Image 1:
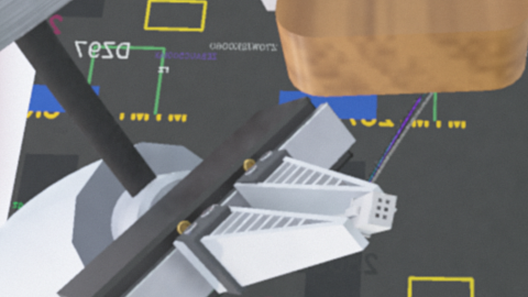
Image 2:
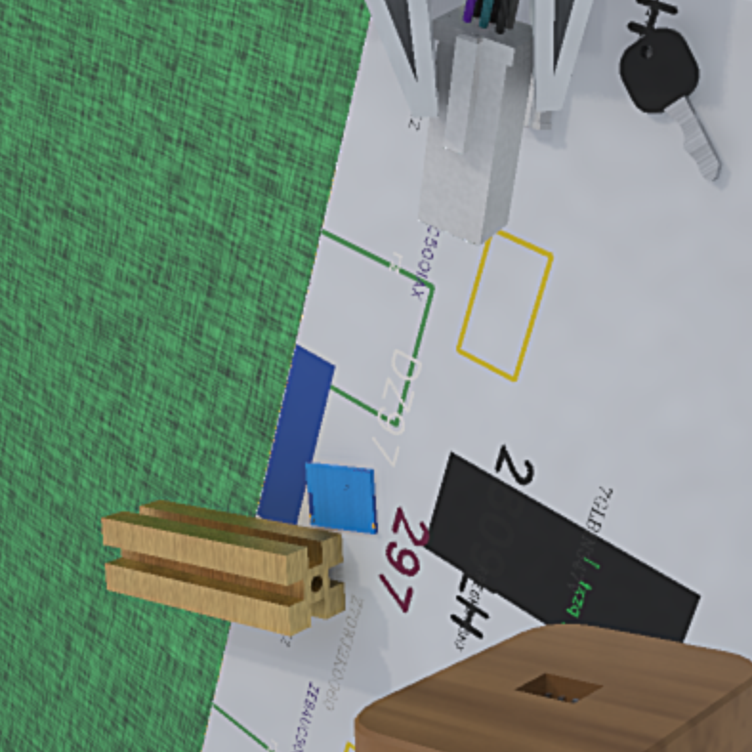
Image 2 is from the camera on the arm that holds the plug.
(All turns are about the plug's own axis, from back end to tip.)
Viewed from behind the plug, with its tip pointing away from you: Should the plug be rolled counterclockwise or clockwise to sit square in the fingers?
counterclockwise
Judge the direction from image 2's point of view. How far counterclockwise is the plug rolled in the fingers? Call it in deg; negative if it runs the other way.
-32
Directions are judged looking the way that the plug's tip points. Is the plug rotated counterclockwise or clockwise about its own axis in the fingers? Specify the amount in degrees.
32 degrees clockwise
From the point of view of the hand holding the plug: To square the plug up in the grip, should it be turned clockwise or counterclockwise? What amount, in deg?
32 degrees counterclockwise
